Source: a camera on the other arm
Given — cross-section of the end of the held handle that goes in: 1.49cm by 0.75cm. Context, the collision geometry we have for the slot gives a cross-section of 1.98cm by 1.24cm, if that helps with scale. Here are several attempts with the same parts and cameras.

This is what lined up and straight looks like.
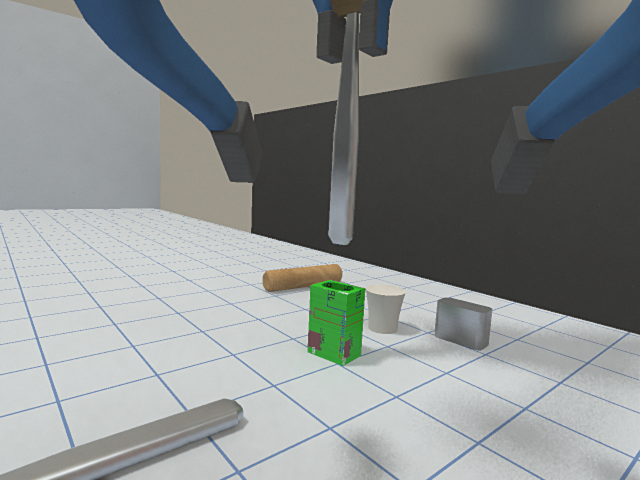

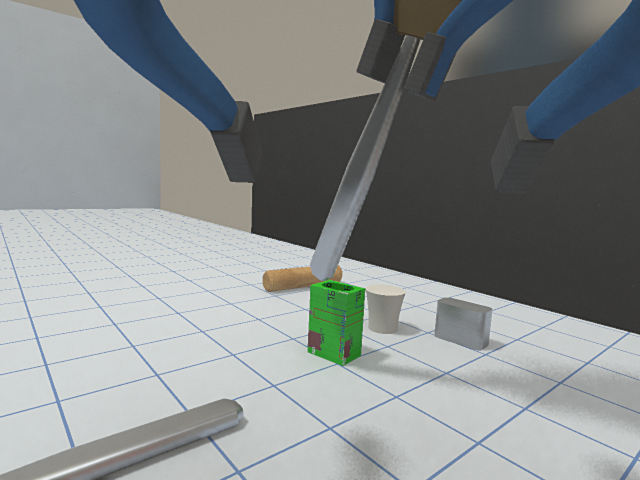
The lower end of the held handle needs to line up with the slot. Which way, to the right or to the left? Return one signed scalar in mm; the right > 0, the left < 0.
10.5
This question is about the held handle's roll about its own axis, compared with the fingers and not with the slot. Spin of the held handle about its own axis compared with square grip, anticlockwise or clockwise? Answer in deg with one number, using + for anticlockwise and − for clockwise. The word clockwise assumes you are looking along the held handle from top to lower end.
0
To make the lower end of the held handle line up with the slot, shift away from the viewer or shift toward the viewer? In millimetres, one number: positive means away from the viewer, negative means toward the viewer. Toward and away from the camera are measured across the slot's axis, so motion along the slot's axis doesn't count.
15.6
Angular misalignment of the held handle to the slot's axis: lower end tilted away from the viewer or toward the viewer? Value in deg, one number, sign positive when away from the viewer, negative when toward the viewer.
13
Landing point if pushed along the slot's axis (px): (318, 293)
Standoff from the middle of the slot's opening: 9.1 mm

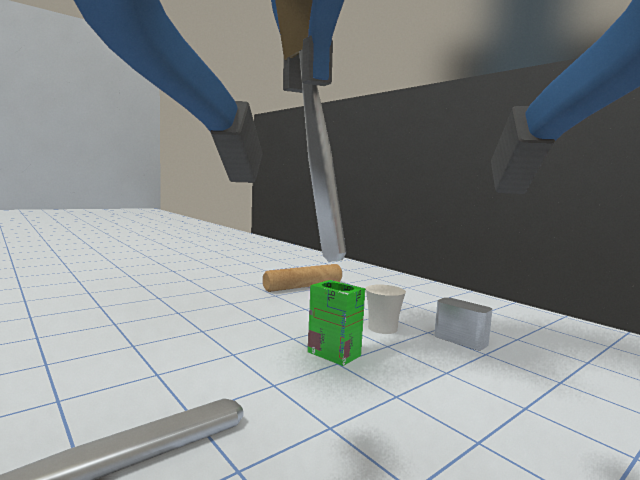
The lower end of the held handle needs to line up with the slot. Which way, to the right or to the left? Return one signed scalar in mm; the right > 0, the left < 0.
2.2
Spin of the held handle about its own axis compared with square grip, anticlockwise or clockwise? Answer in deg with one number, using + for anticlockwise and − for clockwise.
24
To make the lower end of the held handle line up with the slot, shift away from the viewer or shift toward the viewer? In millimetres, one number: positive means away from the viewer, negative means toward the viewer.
0.6
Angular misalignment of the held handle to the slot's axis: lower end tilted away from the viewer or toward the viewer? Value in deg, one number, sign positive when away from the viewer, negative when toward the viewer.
-8
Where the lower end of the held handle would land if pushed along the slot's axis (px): (334, 286)
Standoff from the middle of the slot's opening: 14.7 mm

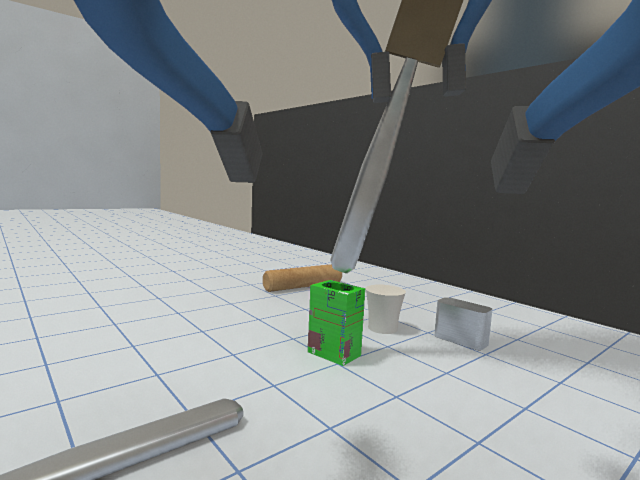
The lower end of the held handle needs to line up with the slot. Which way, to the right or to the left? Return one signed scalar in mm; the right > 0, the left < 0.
-0.8
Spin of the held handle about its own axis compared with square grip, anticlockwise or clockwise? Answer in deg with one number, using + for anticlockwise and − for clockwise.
-4
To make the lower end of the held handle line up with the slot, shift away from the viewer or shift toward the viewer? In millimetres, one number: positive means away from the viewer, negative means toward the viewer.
-3.4
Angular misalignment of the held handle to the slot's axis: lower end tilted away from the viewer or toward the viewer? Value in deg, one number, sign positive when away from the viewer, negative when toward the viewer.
0
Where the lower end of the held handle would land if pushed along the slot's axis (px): (339, 285)
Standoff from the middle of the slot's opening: 8.5 mm

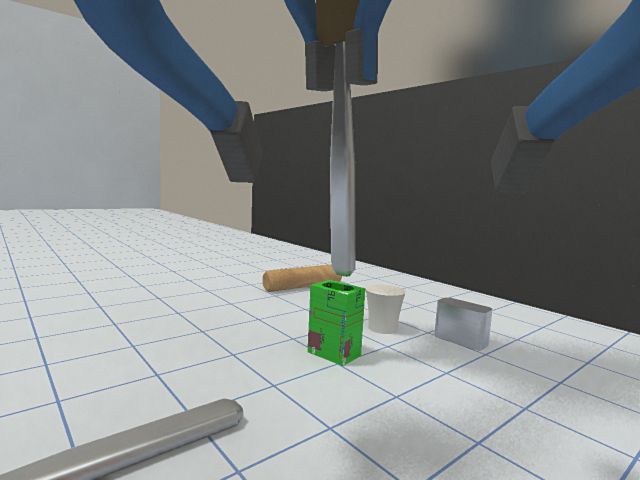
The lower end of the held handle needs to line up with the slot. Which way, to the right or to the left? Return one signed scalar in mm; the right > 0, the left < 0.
-2.7
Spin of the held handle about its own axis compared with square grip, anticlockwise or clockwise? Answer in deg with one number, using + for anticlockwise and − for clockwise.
5
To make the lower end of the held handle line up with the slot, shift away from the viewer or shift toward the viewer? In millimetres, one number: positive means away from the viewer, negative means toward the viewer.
1.8
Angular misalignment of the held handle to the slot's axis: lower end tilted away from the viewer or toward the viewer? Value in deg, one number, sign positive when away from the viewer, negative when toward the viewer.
5
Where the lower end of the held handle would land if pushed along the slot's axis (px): (342, 287)
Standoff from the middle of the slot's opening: 7.5 mm

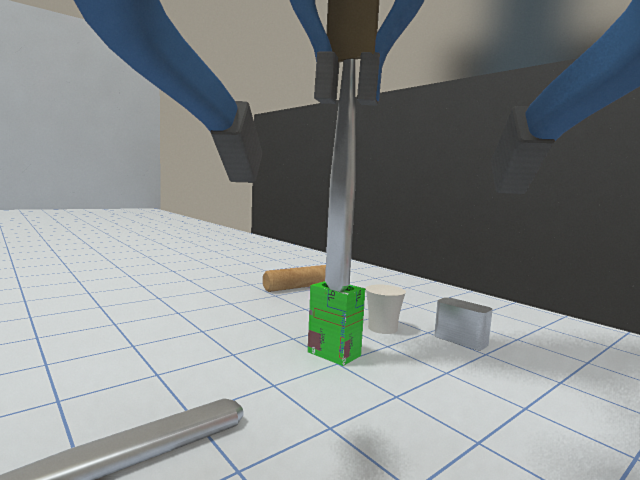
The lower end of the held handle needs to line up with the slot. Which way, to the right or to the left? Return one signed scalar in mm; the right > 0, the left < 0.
0.5
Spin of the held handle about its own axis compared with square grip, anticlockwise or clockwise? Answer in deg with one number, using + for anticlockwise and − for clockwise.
-26
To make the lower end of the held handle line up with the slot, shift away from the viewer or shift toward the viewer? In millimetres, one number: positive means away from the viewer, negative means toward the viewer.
7.2
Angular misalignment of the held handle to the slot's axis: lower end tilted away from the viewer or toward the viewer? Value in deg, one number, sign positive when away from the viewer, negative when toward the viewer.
0
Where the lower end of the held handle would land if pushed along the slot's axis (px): (336, 290)
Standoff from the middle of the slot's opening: 0.1 mm

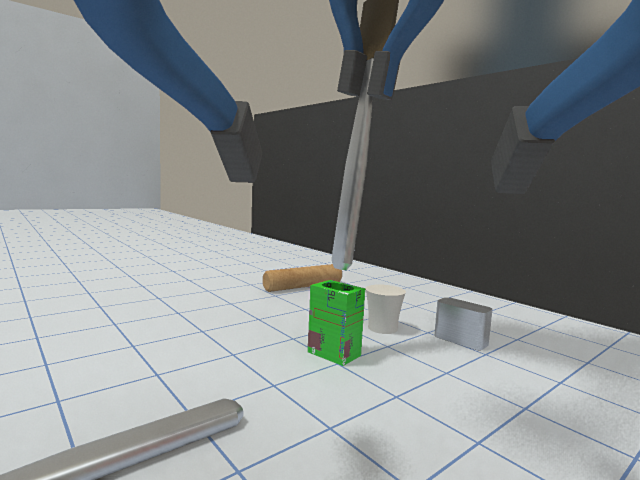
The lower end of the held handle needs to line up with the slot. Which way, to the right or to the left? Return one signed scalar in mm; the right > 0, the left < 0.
-1.0
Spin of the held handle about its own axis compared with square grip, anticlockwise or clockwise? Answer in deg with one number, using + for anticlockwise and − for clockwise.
-21
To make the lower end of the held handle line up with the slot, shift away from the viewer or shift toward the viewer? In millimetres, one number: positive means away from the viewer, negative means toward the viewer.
-1.0
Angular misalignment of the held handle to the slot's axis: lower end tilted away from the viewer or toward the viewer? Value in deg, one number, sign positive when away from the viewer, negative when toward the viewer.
-9
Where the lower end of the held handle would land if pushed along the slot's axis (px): (339, 286)
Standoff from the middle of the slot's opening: 9.9 mm

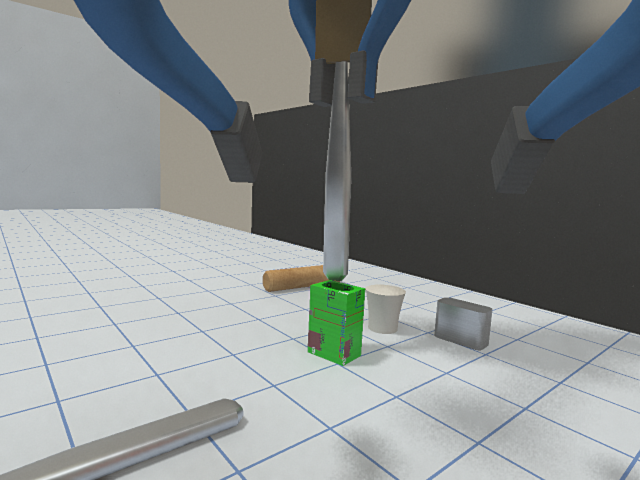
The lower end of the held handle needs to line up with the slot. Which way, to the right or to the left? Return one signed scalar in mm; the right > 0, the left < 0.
1.7
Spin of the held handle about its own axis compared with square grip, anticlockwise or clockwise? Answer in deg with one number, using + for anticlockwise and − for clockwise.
16
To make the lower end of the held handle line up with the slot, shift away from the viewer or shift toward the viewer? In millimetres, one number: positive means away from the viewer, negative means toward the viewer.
-7.3
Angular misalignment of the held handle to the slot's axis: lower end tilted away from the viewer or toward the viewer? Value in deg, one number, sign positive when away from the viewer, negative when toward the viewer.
1
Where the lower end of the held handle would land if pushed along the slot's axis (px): (335, 283)
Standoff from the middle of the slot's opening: 2.2 mm
